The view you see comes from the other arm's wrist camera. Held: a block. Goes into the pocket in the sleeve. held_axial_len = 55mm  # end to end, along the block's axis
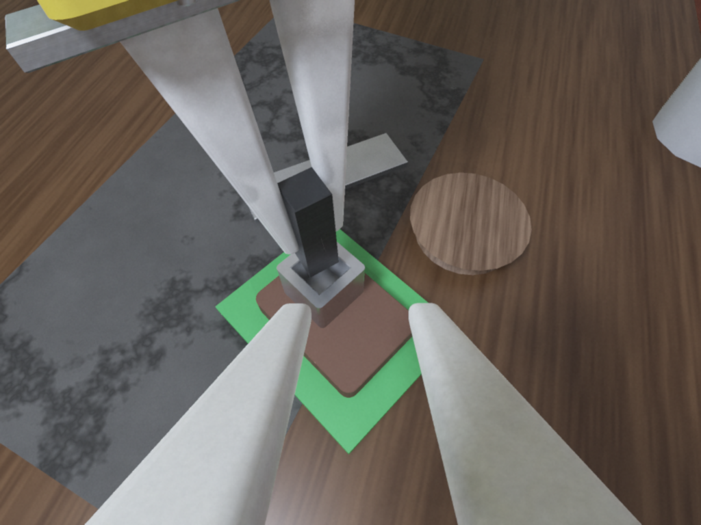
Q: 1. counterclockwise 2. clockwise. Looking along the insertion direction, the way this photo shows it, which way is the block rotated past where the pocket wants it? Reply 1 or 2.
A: 2
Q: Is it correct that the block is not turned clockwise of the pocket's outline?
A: No
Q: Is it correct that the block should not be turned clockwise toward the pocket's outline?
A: Yes
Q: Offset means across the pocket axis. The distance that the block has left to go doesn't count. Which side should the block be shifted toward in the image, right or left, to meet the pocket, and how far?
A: Right, 1.3 mm
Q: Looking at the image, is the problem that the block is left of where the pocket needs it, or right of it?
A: It's left of it.
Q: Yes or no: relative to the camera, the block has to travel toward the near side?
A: Yes
